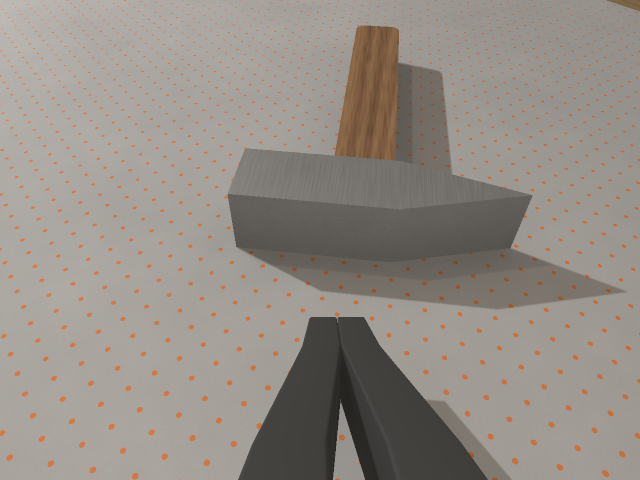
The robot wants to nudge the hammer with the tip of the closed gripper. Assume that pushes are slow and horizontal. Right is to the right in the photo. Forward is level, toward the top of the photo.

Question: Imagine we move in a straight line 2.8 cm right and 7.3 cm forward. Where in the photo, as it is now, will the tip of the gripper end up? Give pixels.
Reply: (396, 201)

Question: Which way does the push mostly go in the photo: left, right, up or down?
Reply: up

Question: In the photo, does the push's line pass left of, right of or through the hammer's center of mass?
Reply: Right of it

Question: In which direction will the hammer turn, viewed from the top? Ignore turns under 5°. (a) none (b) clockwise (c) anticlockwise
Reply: c
